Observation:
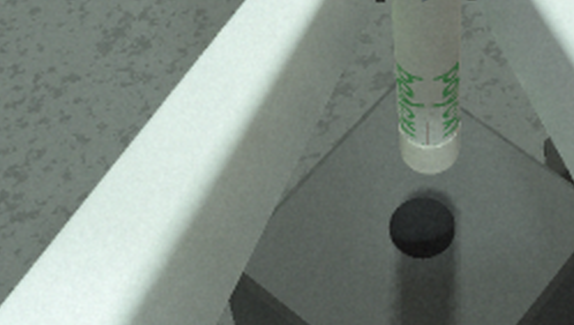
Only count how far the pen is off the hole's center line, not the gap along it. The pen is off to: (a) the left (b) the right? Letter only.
b
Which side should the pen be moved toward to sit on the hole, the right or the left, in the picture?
left
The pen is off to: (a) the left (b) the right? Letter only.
b
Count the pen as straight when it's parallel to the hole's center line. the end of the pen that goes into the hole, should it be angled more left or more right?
left
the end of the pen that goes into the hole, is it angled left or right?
right
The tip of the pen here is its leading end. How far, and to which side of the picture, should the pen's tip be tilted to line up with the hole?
2° to the left
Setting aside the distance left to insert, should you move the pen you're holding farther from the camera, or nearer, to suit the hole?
Nearer
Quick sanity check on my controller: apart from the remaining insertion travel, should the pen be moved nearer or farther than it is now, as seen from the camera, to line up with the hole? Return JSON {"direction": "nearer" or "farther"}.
{"direction": "nearer"}
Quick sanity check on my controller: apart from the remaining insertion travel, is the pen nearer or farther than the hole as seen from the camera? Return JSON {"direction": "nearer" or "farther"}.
{"direction": "farther"}
